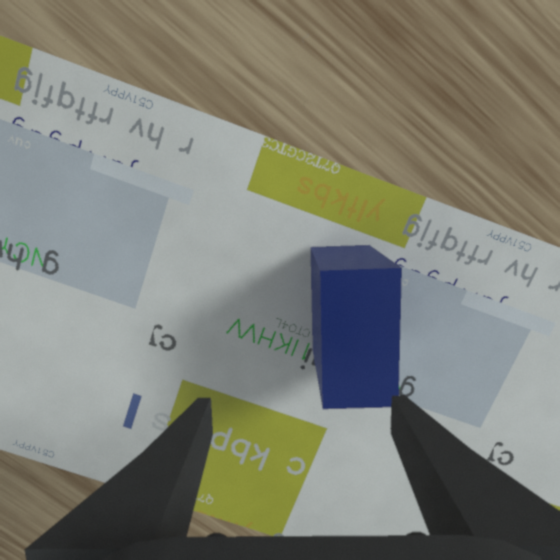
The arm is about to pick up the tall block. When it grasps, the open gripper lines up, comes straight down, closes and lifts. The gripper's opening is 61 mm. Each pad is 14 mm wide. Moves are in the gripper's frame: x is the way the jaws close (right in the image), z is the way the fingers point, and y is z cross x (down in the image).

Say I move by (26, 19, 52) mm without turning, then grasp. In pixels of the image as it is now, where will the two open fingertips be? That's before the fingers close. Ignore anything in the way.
(287, 392) and (417, 391)

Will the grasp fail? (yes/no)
no

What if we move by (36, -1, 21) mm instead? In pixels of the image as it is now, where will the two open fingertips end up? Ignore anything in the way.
(312, 383) and (470, 381)

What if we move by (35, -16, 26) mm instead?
(309, 342) and (466, 340)
